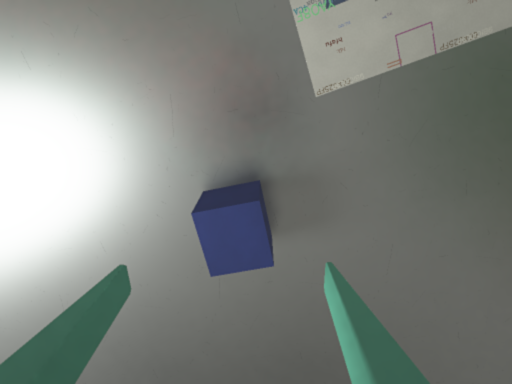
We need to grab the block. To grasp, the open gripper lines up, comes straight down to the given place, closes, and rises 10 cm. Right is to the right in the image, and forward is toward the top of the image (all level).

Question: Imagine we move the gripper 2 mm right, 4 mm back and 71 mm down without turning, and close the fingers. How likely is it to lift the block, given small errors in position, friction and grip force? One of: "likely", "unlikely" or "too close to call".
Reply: unlikely

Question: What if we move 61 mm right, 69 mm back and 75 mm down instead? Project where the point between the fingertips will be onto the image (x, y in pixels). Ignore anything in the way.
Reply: [319, 292]

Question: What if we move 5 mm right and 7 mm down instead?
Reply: [238, 268]

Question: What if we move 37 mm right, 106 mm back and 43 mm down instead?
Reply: [290, 366]

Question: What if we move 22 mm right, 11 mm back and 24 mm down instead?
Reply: [272, 267]

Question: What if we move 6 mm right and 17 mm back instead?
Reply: [240, 306]

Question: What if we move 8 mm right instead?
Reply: [243, 276]

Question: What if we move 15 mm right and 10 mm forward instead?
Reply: [258, 258]

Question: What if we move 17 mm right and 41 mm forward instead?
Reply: [264, 192]
